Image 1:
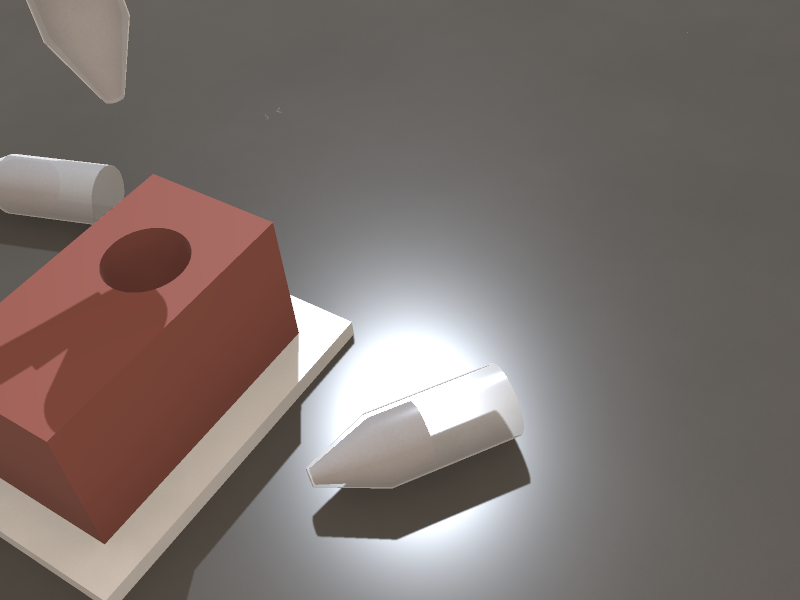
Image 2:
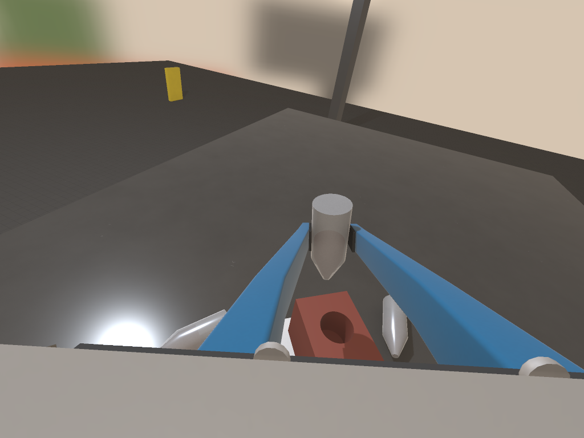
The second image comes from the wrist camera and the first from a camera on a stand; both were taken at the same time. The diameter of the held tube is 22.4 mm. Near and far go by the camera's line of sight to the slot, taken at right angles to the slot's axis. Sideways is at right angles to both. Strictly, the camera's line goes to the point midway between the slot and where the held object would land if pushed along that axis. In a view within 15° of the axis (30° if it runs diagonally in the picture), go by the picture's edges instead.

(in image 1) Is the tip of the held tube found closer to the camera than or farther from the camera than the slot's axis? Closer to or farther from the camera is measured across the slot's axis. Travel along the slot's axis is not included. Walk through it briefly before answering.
Image 1: tip at (114, 98), slot at (145, 259)
Image 2: tip at (326, 277), slot at (337, 326)
Let g be the gap along the axis, d the offset away from image 1's camera, and s the offset to the right in image 1
s ≈ 6.5 mm
In image 1 it looks 42.6 mm out along the axis: 0.76 g + 0.65 d - 0.01 s = 42.6
In image 2 it looks -19.7 mm across the axis (right is positive): -0.98 d - 0.18 s = -19.7
Solving: g = 40.0 mm, d = 18.9 mm
So: Farther

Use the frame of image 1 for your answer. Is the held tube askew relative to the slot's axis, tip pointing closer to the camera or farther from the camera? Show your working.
Tip at (114, 98)
20 mm back along its center line: (86, 27)
If it were straight, that would be at (91, 32)
The difference has a component of 6.4 px farther from the camera
At about 2.01 px/mm, that's 6.4 / 2.01 = 3.2 mm
Its upper end leans asin(3.2 / 20) = 9° that way, so its tip points closer to the camera
So: Closer

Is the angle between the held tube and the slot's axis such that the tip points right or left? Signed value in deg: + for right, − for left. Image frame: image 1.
2
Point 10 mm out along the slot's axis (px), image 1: (135, 232)
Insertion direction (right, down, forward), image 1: [0.08, 0.69, 0.72]
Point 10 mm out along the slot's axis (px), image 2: (340, 319)
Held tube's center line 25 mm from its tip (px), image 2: (328, 250)
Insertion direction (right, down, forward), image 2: [-0.14, 0.79, 0.59]
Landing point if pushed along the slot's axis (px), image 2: (315, 310)
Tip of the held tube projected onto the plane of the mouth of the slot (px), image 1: (153, 211)

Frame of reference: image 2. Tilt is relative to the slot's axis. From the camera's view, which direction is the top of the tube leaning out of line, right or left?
Left

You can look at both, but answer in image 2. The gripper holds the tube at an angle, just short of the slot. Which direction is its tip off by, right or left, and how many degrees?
Right, 9 degrees

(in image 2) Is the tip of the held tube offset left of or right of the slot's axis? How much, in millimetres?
19.4 mm left

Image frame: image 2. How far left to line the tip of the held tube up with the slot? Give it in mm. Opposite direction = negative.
-19.4
